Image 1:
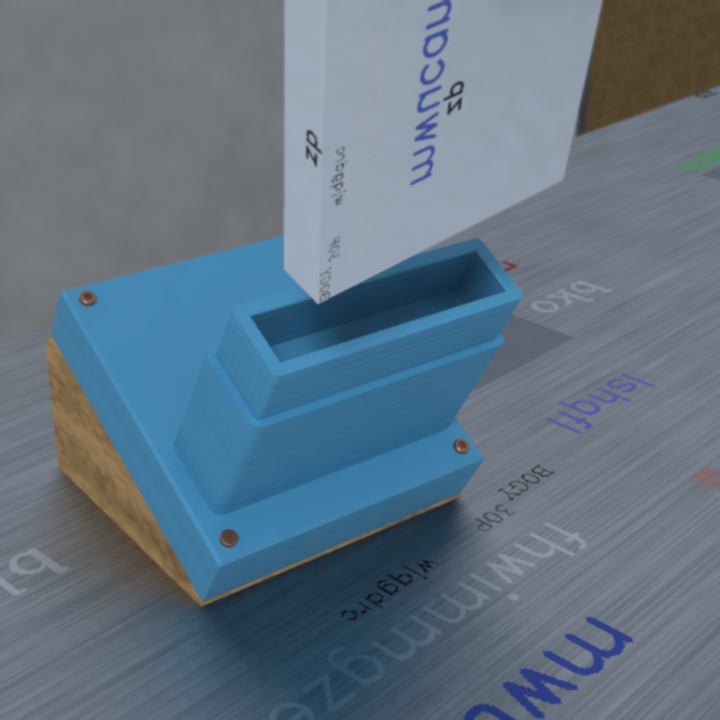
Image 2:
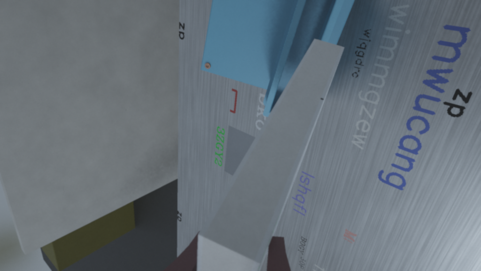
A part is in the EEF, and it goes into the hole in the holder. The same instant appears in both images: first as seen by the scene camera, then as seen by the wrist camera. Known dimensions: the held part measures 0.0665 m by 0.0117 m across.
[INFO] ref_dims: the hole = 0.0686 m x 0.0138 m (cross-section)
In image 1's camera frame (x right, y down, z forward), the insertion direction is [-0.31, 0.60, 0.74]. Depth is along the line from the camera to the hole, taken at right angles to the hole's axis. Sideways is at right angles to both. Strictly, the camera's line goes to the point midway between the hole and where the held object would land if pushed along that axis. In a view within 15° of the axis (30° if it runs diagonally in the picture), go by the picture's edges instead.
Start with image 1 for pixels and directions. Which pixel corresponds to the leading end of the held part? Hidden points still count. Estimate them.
(429, 222)
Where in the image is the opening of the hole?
(385, 301)
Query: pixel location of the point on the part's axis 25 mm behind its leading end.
(440, 129)
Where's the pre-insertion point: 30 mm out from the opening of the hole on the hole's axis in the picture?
(428, 216)
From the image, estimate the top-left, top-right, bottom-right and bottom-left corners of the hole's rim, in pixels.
(250, 315), (476, 250), (506, 289), (280, 361)
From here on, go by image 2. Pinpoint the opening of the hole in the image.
(299, 61)
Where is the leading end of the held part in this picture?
(306, 111)
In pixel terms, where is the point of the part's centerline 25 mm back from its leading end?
(291, 145)
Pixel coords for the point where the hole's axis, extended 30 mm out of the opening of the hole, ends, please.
(297, 81)
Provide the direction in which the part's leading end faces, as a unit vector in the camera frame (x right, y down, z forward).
[0.39, -0.60, 0.70]
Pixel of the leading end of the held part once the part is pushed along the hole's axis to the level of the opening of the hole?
(307, 81)
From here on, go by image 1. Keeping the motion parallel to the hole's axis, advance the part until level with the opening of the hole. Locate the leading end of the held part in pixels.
(372, 335)
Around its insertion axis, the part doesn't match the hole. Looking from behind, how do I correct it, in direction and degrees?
Clockwise by 4°
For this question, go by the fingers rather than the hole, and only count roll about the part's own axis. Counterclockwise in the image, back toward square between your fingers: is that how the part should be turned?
Yes
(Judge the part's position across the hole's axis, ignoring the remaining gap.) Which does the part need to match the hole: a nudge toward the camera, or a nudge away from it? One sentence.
It needs a nudge away from the camera.
